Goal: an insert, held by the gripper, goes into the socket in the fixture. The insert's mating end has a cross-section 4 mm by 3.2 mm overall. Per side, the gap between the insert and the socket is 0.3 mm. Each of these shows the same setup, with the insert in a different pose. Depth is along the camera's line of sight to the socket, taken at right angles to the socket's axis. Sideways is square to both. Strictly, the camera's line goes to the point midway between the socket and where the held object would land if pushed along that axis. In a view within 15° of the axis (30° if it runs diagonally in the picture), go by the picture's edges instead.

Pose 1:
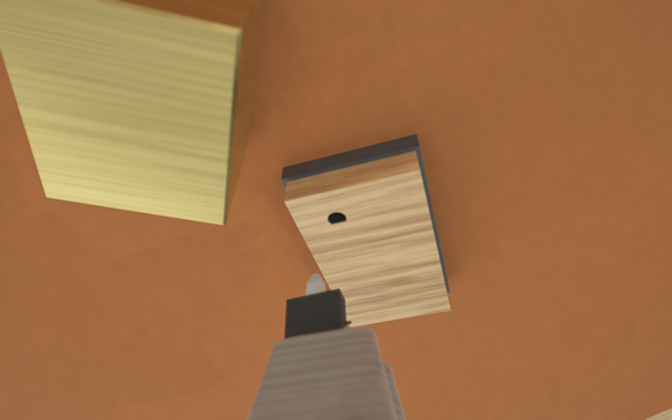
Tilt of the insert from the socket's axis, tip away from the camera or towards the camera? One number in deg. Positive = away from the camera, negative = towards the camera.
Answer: 0

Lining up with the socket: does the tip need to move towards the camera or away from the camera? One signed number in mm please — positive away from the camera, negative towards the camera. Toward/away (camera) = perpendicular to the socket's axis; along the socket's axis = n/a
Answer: 2.7

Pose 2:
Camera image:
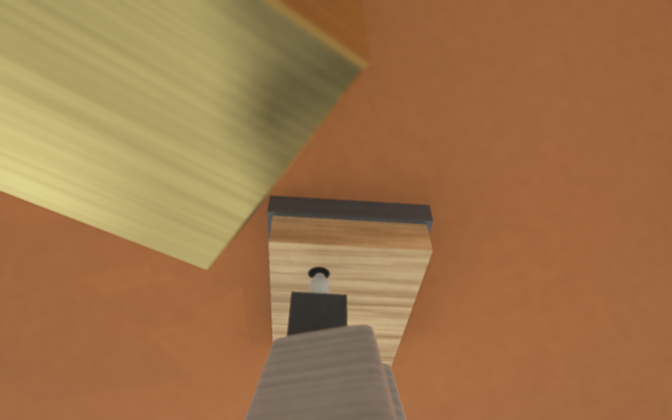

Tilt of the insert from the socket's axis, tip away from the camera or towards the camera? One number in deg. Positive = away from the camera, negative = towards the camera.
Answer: 0

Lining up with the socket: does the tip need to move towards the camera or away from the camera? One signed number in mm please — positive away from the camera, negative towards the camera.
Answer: 0.1

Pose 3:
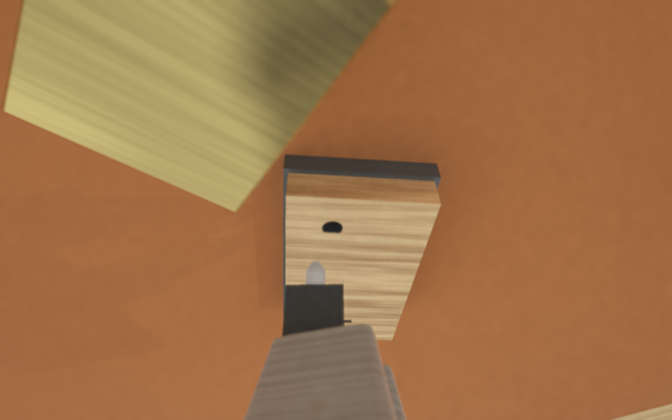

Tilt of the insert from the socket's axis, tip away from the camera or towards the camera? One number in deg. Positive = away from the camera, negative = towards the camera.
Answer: -8

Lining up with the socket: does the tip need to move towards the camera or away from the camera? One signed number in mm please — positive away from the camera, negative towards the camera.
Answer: 1.0

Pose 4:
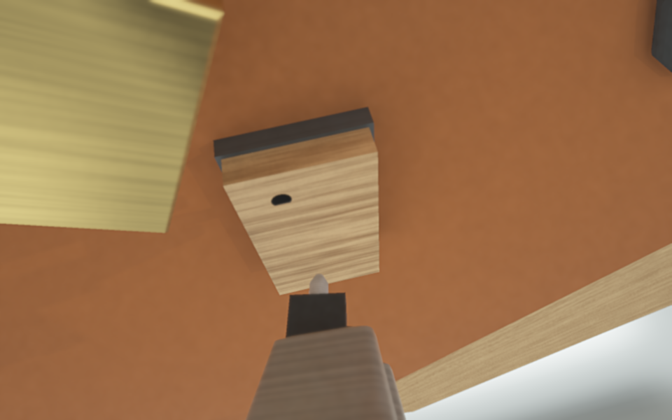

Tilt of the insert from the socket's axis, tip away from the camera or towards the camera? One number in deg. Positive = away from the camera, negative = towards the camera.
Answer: 13

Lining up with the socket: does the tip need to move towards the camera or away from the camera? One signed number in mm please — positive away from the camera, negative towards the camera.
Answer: -4.8

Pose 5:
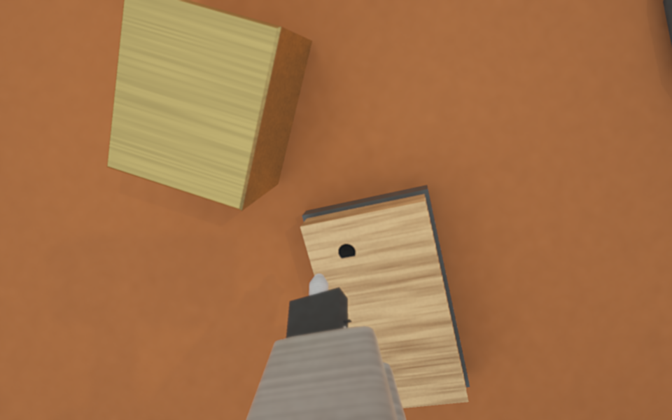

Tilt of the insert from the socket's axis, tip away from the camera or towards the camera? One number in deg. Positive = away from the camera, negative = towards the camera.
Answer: -23

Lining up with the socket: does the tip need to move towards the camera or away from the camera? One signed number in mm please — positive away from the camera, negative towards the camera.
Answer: 1.8

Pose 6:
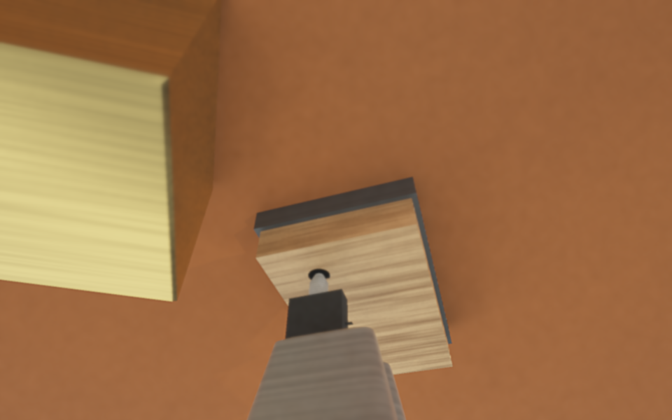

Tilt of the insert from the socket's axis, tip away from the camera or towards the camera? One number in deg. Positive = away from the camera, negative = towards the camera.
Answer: 0

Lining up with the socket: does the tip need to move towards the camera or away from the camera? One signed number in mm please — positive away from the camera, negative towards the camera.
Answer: 0.0

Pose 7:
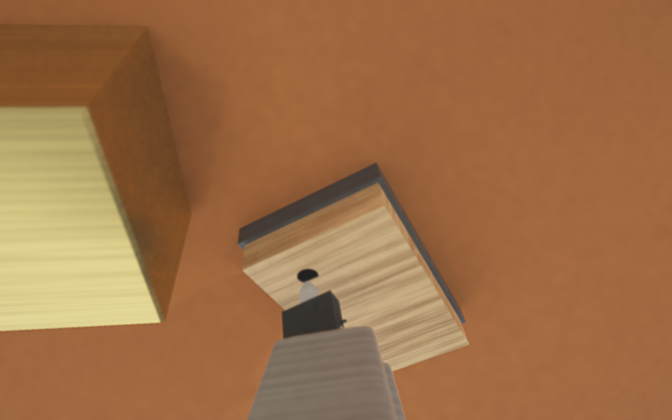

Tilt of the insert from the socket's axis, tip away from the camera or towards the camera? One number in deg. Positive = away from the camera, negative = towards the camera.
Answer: 2

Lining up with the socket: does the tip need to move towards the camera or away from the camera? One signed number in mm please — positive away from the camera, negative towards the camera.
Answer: -0.3

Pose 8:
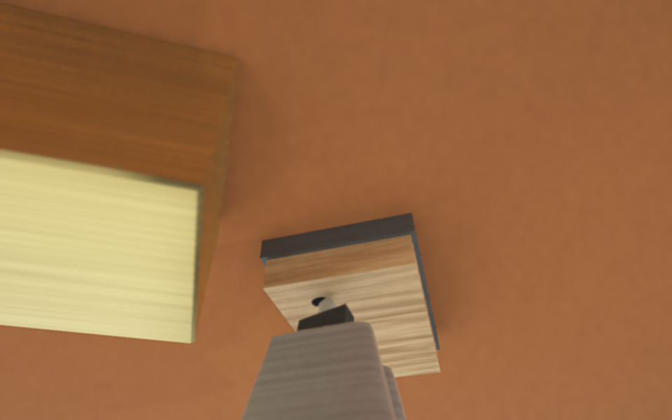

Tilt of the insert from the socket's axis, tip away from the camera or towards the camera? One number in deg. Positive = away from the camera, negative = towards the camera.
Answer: 20

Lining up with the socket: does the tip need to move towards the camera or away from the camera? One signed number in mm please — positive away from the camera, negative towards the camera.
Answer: 1.6
